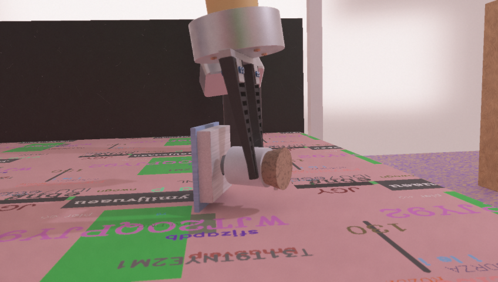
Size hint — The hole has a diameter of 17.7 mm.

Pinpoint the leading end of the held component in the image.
[225, 164]
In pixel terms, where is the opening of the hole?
[223, 165]
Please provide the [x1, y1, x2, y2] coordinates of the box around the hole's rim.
[220, 155, 226, 175]
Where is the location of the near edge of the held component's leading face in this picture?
[220, 164]
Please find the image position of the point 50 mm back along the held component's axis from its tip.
[279, 168]
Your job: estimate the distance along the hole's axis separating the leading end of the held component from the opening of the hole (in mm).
5 mm
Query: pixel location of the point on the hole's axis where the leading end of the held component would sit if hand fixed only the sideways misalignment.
[229, 165]
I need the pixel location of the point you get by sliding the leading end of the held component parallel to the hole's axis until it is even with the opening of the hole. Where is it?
[219, 164]
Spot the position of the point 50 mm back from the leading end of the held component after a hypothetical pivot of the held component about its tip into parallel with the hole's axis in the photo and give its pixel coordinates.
[284, 164]
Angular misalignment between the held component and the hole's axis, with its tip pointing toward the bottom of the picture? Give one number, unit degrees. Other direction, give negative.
-3
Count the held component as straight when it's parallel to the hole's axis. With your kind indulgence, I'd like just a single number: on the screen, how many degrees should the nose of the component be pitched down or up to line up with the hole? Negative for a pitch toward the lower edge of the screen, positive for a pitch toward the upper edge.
-3°
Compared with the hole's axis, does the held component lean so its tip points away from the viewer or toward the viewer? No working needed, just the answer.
away
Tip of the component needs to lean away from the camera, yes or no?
No
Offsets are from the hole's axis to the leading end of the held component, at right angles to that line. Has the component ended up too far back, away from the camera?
No
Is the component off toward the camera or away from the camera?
toward the camera
